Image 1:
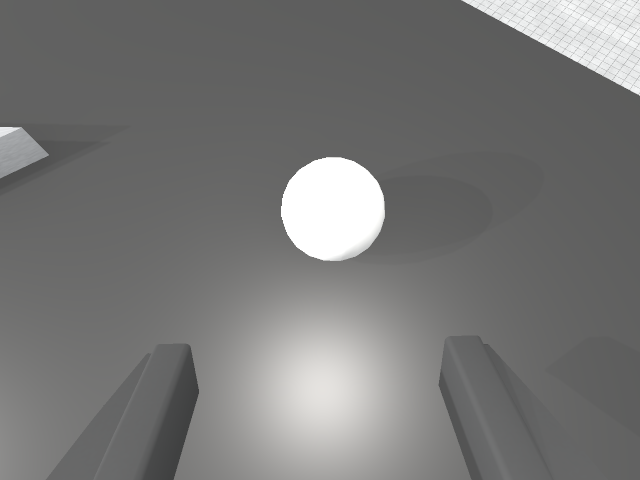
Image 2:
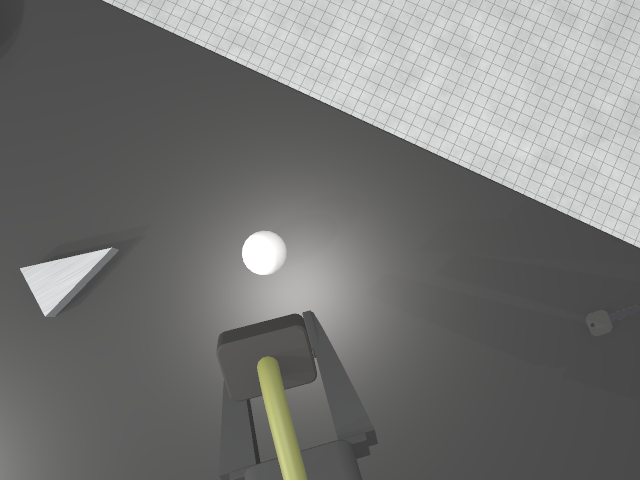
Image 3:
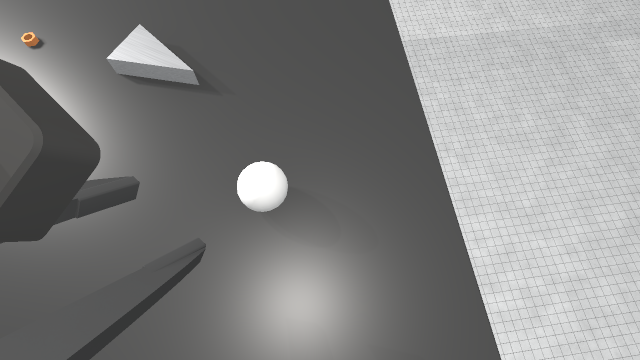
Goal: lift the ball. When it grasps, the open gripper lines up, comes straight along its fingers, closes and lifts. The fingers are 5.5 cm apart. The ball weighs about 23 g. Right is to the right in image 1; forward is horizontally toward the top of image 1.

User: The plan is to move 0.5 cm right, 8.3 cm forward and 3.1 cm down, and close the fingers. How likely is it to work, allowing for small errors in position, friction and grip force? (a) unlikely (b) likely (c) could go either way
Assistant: a

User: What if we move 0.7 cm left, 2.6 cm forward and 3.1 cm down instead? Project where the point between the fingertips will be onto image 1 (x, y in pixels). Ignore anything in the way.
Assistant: (295, 291)

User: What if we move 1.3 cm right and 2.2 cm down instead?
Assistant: (368, 375)

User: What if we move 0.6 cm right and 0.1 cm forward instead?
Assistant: (344, 360)

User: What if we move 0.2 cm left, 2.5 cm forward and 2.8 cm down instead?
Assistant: (311, 292)

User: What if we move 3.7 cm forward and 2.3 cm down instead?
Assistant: (319, 250)

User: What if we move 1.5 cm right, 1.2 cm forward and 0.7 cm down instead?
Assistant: (379, 318)

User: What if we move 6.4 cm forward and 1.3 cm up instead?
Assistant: (318, 98)

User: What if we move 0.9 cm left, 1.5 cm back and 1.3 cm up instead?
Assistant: (269, 441)
